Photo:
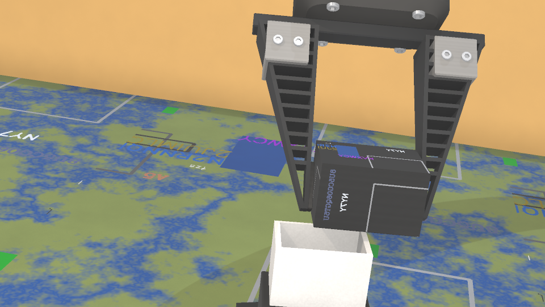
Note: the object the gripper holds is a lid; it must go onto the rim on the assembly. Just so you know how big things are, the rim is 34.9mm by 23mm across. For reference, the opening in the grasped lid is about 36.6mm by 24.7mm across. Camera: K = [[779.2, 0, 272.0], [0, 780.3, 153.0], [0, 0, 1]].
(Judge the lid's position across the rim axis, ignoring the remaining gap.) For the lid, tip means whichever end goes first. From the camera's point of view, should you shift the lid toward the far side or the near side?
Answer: The near side
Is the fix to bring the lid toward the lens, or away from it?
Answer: Toward the lens, 14.5 mm.
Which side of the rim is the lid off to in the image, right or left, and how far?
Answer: Right, 13.7 mm
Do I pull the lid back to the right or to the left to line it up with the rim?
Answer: left
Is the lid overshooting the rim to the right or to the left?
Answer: right
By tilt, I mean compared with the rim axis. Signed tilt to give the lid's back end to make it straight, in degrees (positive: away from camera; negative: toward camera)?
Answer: -2°
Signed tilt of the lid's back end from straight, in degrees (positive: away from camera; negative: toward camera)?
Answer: +2°
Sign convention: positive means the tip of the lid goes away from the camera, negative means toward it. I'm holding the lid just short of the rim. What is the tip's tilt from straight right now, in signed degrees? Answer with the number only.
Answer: -2
